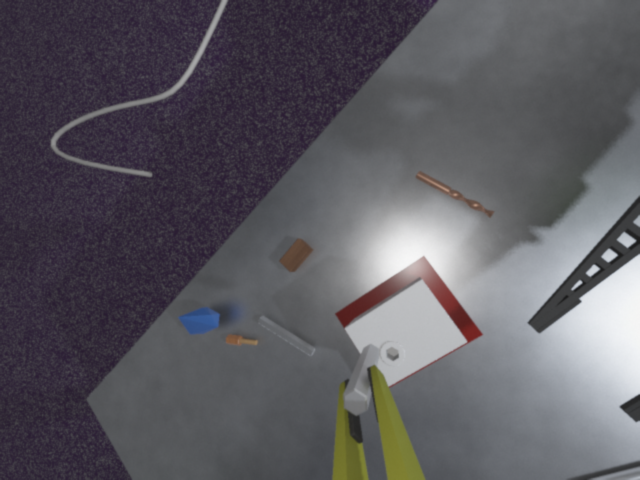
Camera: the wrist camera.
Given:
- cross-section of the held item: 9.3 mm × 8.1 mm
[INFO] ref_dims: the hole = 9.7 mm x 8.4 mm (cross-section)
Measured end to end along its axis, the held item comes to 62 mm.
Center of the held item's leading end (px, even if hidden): [371, 352]
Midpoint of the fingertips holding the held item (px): [360, 376]
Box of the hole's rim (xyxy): [385, 347, 399, 360]
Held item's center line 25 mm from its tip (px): [366, 367]
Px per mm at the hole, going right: 1.6
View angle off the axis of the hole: 16°
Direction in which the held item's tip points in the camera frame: [0.26, 0.06, 0.96]
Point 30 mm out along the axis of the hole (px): [389, 368]
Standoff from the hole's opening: 43.9 mm
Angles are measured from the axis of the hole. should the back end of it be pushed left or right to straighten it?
left
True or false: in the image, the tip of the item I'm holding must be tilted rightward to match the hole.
True
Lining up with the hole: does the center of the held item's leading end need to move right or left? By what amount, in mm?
11.8 mm right
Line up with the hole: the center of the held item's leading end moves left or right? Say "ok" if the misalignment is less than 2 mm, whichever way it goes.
Right
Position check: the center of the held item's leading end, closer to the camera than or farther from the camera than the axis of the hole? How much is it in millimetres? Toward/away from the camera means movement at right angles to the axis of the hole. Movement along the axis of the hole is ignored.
9.5 mm closer
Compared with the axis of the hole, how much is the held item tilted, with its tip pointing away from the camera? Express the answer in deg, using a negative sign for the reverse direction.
1
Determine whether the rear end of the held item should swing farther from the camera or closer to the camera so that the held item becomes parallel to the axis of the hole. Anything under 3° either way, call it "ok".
ok
